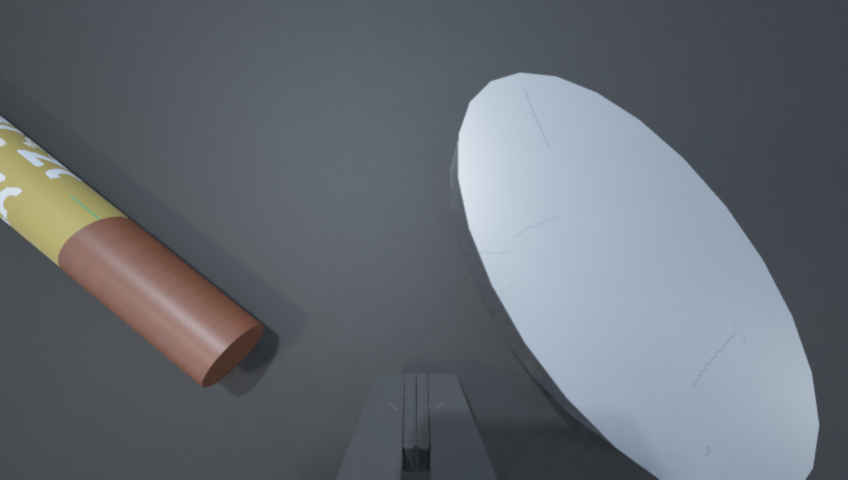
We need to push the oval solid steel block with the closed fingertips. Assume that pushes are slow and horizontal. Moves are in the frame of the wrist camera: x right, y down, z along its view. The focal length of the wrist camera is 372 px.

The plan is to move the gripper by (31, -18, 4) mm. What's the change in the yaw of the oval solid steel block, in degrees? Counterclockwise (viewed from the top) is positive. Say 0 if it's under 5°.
0
